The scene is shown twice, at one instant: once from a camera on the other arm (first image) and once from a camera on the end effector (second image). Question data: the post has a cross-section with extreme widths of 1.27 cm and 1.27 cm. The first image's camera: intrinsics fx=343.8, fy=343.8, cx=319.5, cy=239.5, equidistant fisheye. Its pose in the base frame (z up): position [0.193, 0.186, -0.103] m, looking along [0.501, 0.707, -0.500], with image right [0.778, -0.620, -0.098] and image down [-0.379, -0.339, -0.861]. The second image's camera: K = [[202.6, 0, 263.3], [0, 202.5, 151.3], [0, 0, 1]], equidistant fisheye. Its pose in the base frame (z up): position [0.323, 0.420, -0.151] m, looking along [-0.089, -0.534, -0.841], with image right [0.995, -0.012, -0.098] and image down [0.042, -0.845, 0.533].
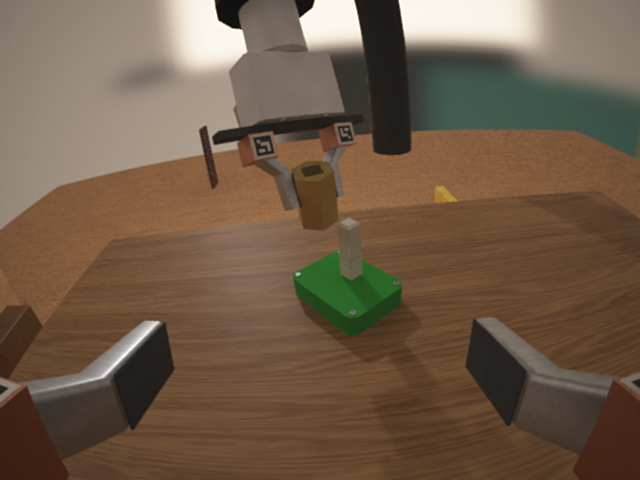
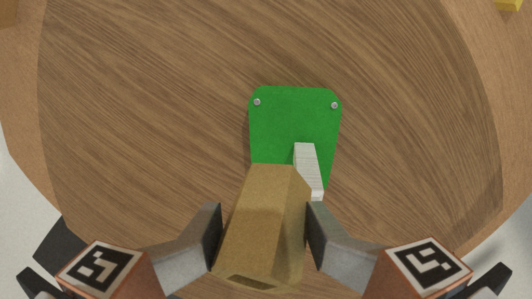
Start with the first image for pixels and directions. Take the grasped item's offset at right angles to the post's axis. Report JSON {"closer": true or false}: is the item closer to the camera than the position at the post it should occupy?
{"closer": false}
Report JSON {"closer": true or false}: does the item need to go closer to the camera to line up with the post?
{"closer": true}
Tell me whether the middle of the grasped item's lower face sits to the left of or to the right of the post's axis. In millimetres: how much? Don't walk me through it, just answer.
21.0 mm left
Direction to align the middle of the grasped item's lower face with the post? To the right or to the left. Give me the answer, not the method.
right
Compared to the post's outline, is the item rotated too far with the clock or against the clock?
with
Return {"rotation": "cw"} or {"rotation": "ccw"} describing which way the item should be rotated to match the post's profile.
{"rotation": "ccw"}
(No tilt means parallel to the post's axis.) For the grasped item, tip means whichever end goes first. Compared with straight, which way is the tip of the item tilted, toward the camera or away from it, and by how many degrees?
Away from the camera, 11°
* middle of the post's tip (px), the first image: (348, 221)
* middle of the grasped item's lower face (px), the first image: (318, 218)
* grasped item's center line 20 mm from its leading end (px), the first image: (315, 195)
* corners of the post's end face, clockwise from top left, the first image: (338, 222), (348, 217), (358, 221), (347, 226)
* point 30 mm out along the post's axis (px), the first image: (345, 182)
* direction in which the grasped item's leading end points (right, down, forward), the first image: [0.10, 0.75, 0.65]
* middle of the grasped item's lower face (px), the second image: (275, 186)
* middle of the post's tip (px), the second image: (309, 203)
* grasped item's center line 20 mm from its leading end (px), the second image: (264, 229)
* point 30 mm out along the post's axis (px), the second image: (313, 260)
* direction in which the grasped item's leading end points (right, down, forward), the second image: [0.22, -0.64, 0.74]
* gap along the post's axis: 4.1 mm
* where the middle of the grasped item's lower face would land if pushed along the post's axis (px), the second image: (275, 179)
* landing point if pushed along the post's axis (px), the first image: (319, 223)
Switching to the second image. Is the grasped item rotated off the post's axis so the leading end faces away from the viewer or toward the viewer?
toward
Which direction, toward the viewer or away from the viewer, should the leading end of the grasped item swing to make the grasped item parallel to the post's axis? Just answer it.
away
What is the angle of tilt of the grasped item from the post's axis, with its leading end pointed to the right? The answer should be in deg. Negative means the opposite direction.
+8
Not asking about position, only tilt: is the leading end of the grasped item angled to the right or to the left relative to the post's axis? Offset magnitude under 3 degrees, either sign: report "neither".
right
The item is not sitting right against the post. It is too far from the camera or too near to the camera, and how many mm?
Too near to the camera, by 15.2 mm.
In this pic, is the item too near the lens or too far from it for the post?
Too near
